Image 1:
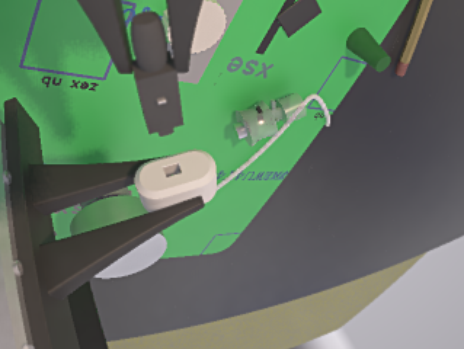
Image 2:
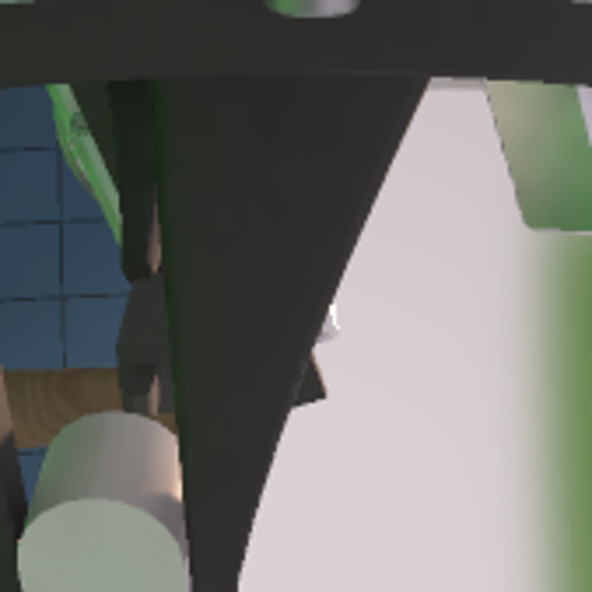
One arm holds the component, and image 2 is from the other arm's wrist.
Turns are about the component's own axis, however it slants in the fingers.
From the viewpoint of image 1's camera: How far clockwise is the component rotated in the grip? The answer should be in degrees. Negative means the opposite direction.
-18

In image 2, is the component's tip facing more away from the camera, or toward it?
toward

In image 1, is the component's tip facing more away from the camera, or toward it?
away

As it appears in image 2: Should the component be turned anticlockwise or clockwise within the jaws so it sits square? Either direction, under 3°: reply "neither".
anticlockwise
